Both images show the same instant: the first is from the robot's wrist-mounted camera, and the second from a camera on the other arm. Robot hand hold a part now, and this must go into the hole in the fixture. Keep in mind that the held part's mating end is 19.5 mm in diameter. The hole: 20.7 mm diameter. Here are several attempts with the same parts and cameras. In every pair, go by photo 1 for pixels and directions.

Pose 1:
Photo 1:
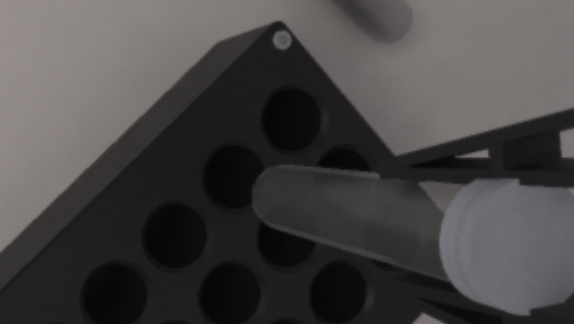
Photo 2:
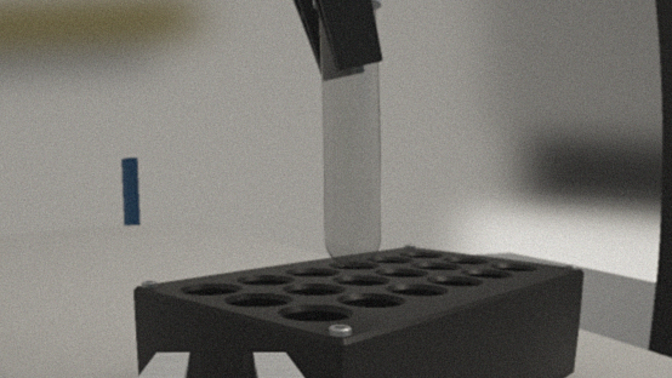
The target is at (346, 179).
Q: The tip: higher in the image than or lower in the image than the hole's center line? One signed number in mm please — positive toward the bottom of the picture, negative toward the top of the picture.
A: +8.4
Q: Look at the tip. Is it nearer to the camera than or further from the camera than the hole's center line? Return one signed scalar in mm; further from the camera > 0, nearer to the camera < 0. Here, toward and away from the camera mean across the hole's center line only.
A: -31.5
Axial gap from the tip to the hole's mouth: 11.0 mm

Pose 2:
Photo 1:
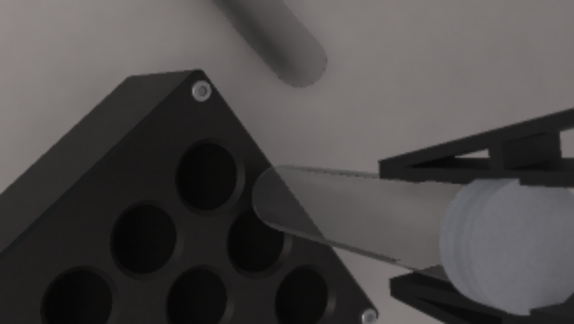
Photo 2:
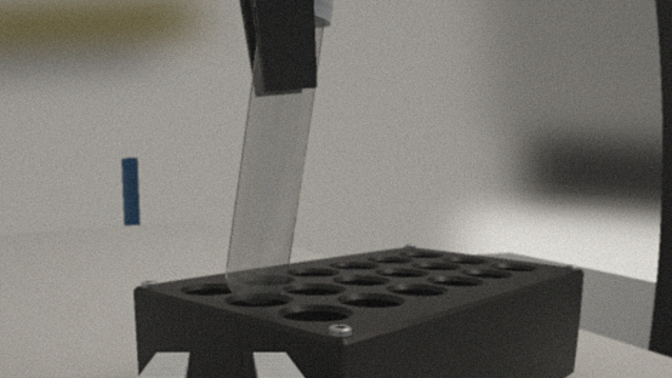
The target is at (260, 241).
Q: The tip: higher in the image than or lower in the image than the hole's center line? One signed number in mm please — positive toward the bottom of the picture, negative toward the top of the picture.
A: -15.0
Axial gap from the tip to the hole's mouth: 2.2 mm
